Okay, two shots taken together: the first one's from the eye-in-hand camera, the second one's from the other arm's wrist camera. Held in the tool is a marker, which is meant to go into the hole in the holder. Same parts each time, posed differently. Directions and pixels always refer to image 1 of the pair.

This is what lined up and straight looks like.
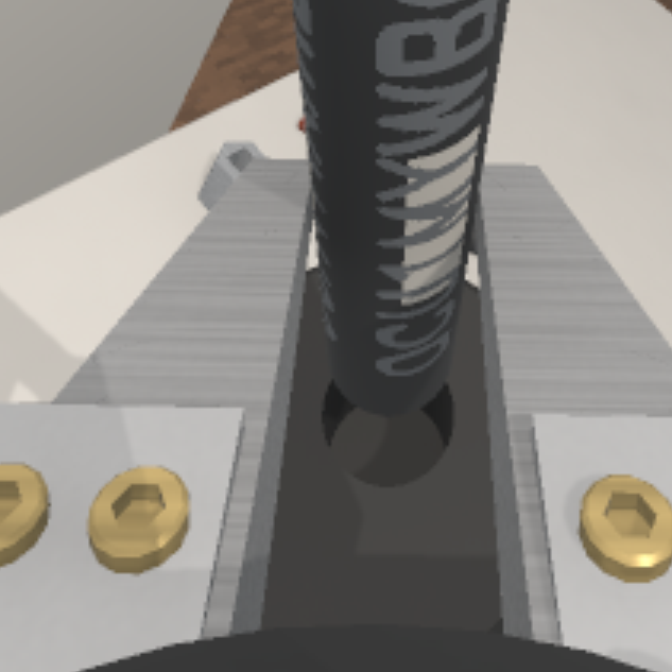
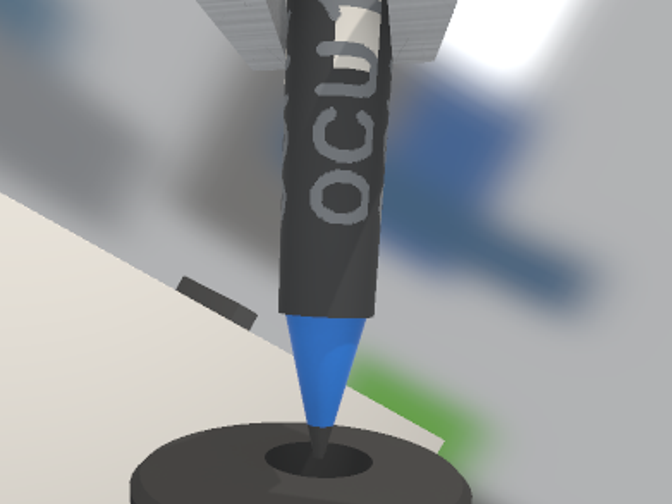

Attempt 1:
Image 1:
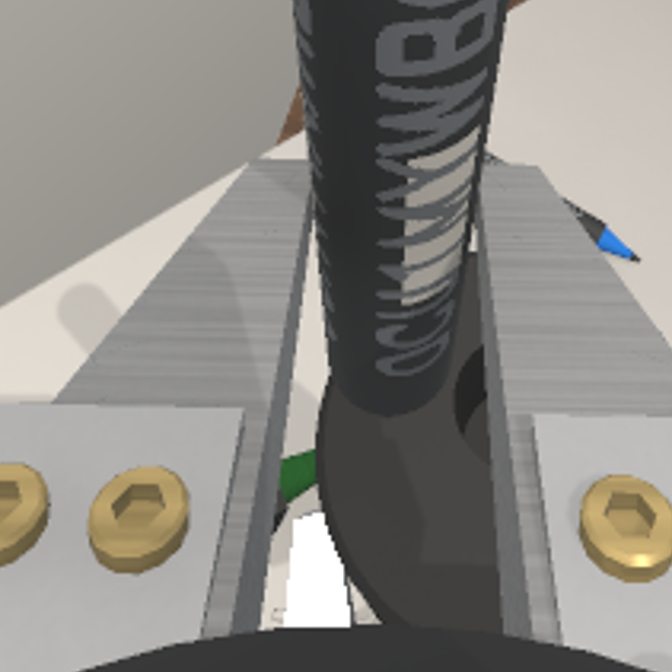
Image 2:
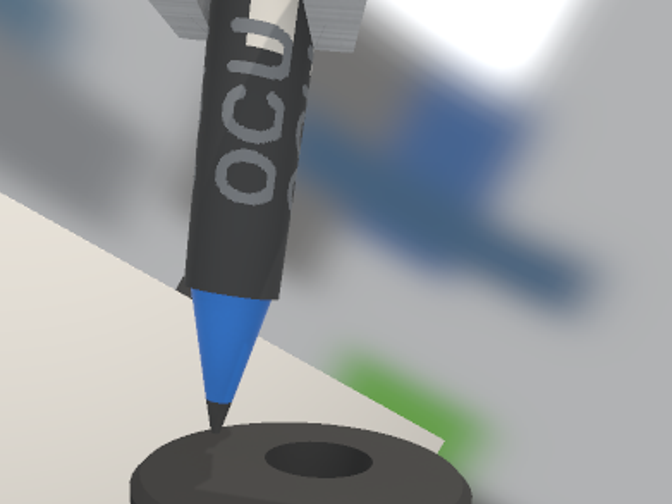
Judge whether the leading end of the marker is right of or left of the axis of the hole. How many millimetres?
left, 19 mm
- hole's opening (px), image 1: (518, 401)
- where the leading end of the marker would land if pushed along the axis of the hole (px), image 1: (390, 419)

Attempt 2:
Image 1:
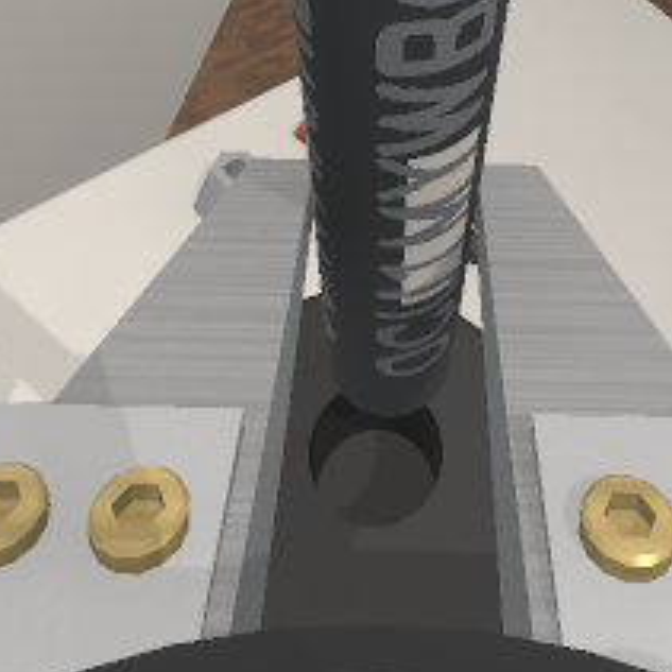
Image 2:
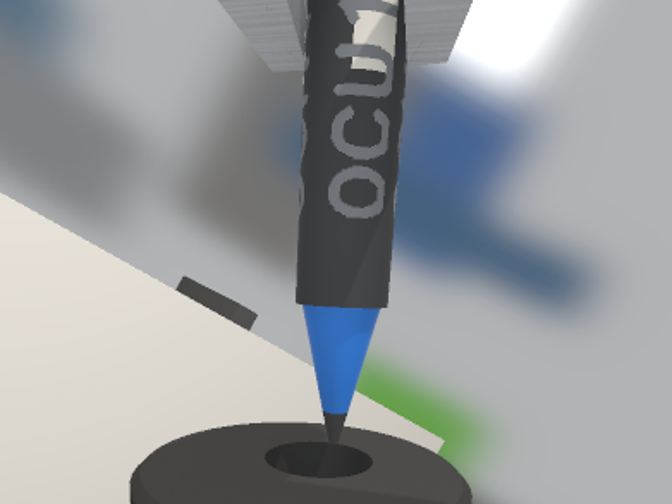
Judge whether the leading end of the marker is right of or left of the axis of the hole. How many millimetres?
right, 2 mm
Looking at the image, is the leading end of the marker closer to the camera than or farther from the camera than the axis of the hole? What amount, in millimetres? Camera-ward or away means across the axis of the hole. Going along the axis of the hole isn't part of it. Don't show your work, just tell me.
farther, 5 mm
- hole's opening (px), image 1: (375, 450)
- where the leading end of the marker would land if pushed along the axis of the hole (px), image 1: (388, 415)

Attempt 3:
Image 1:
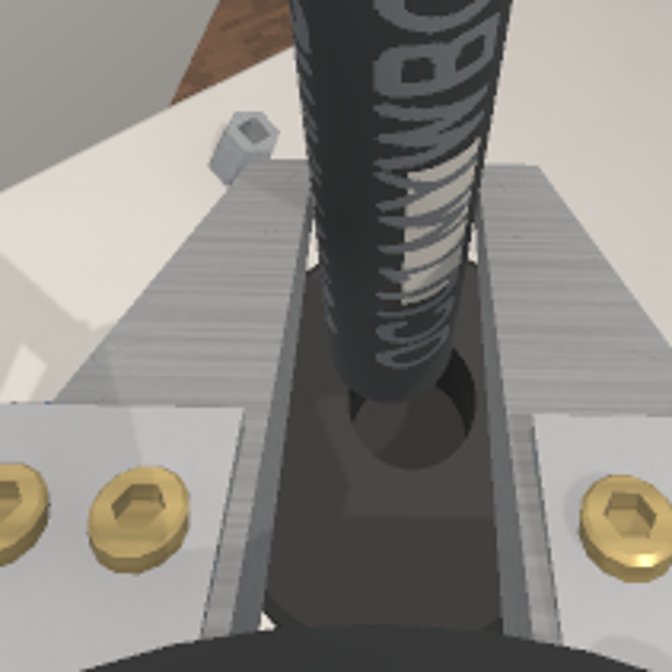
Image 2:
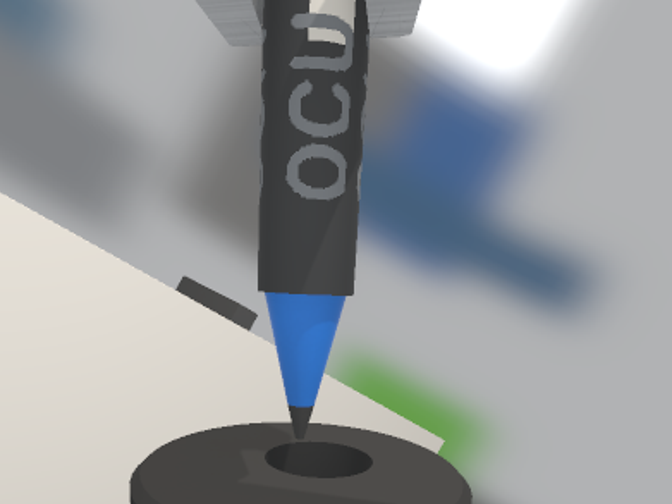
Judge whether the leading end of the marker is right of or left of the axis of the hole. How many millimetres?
left, 4 mm
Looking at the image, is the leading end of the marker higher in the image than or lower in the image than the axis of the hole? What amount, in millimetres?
0 mm
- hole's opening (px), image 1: (412, 397)
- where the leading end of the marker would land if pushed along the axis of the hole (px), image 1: (388, 400)
